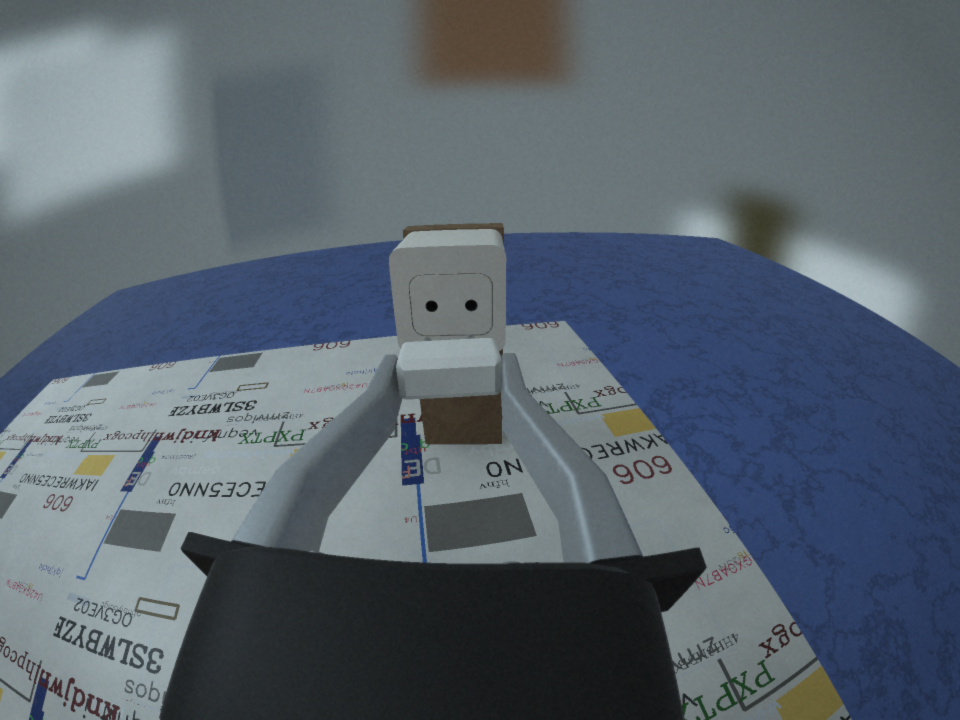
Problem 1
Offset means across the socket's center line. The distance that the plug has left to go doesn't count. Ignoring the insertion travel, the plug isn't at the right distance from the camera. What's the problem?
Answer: It's too far from the camera.

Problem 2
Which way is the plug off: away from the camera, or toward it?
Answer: away

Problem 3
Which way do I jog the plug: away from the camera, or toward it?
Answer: toward

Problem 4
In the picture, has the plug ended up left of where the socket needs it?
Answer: No

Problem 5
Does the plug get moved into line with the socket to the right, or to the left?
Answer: left

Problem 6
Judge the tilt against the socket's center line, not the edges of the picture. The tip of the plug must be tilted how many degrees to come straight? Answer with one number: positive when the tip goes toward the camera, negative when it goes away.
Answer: +8°

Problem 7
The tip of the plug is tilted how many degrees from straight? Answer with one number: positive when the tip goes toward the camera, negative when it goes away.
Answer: -8°

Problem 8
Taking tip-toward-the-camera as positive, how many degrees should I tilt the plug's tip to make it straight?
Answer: 8 degrees

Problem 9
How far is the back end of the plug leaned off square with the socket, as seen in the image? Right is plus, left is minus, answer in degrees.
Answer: 4°

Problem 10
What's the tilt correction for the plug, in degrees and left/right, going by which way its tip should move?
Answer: 4° right
